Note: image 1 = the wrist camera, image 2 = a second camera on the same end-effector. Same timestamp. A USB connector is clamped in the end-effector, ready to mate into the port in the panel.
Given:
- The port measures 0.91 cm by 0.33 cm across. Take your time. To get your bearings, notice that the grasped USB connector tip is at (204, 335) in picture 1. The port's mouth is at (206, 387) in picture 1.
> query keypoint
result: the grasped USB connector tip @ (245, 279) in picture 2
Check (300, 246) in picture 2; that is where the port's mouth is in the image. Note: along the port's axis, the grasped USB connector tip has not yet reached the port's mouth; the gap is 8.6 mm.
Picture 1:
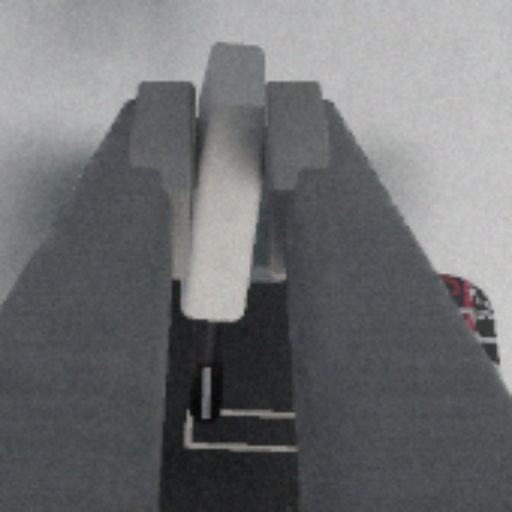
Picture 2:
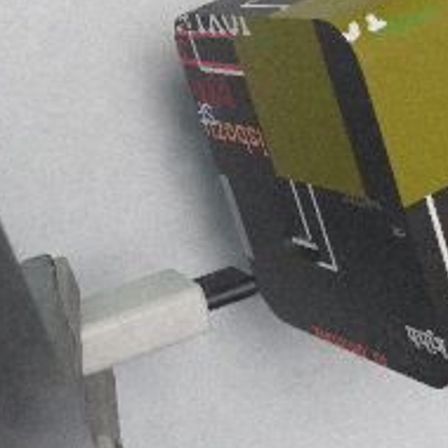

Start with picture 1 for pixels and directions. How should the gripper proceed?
Tilt the USB connector's rear end 4.7 degrees left and 6.4 degrees toward the camera, pivoting on its tip. Shift the USB connector 0.9 mm away from the camera. Then guide it straight in.
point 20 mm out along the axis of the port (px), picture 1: (209, 245)
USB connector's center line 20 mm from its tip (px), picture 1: (225, 171)
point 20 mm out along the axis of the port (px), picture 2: (160, 316)
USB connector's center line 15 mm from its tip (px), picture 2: (129, 320)
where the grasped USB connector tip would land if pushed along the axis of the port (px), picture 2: (305, 250)
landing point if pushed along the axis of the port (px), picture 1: (203, 394)
